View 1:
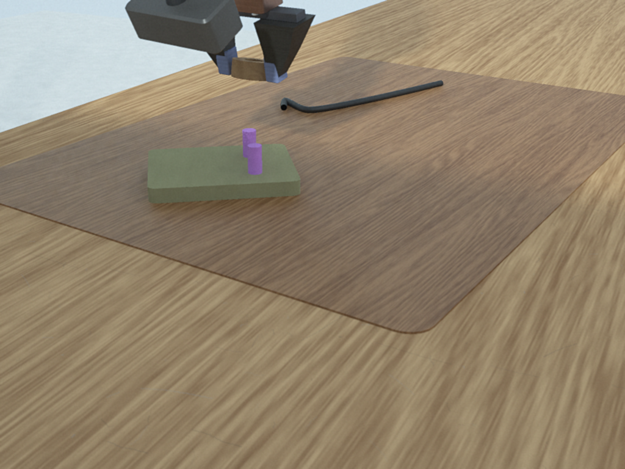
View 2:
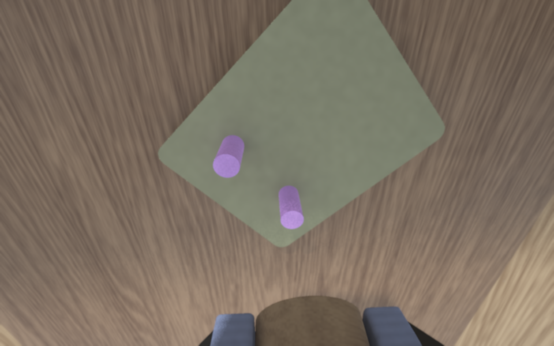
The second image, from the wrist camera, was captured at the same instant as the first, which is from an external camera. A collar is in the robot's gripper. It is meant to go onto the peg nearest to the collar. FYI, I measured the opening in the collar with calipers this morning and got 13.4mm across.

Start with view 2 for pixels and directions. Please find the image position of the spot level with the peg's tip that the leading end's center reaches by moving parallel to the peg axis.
(294, 234)
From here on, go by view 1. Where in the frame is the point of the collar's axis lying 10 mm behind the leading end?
(254, 63)
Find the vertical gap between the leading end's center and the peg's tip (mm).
34.3 mm
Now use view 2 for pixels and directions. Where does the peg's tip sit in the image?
(292, 220)
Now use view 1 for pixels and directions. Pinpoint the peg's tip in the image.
(249, 130)
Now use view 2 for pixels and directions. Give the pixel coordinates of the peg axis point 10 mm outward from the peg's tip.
(294, 238)
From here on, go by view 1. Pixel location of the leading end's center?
(253, 78)
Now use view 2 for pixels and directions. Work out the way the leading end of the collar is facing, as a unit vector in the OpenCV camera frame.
[-0.03, -0.60, 0.80]
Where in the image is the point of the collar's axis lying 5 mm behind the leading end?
(310, 340)
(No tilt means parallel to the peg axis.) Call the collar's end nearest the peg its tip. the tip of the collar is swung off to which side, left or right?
right
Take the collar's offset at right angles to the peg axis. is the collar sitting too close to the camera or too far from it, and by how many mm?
too far from the camera, 7.6 mm
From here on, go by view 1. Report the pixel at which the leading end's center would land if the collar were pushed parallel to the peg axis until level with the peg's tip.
(254, 127)
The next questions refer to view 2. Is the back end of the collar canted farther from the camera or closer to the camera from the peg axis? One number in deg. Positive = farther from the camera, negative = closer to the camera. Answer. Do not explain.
9
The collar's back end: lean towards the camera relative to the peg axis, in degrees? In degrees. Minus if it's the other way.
-9
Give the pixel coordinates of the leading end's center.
(307, 319)
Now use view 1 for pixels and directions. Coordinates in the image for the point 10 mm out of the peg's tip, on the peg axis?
(248, 115)
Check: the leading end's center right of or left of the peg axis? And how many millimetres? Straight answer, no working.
Right, 3.5 mm
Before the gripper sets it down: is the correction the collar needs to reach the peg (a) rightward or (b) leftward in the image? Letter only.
b
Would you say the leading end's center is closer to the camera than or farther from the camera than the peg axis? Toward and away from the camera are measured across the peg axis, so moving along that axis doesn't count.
Farther
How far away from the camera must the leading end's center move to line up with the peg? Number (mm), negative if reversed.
-6.7
